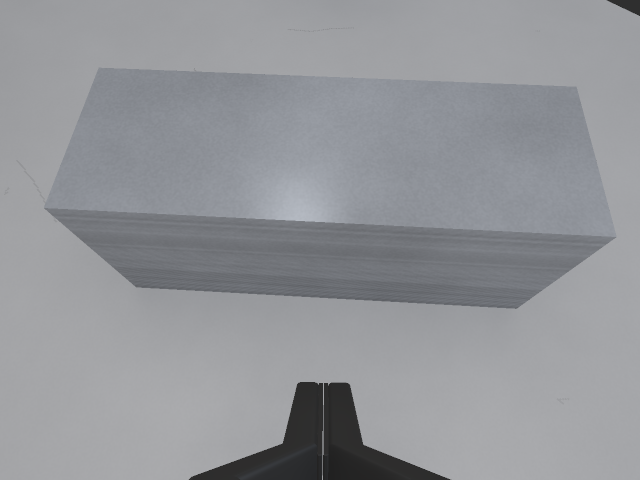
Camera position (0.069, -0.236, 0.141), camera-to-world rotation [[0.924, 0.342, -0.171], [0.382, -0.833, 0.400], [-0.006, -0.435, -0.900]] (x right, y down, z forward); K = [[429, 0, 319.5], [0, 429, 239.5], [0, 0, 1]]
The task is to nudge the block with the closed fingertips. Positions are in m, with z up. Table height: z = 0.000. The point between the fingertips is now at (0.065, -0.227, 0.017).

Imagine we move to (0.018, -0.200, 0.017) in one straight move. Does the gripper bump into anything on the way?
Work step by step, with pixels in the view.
Path of the gripper's tip: (323, 408) to (218, 261)
Height above the table: 0.017 m to 0.017 m
After 0.041 m, a finger hits the block at (259, 269).
Answer: Yes.
